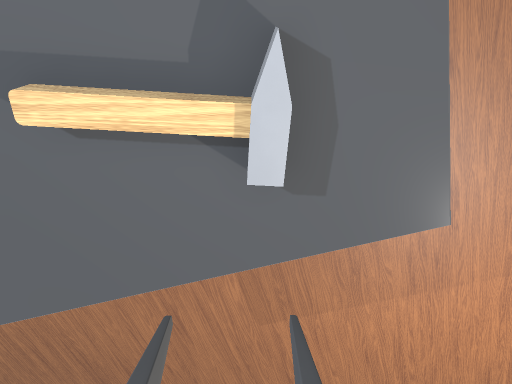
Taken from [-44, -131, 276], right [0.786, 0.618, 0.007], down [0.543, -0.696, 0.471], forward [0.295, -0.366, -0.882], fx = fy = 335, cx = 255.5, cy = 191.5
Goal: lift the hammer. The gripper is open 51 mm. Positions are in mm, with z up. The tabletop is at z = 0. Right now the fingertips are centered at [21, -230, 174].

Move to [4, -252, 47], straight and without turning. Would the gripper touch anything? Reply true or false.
false

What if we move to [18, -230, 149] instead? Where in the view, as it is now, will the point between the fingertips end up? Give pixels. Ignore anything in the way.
[227, 278]

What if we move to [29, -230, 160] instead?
[247, 304]

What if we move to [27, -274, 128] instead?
[200, 303]

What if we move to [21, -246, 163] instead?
[212, 320]

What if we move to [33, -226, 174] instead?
[258, 326]

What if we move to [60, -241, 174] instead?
[283, 367]

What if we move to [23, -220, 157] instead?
[249, 279]

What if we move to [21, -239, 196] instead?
[213, 377]
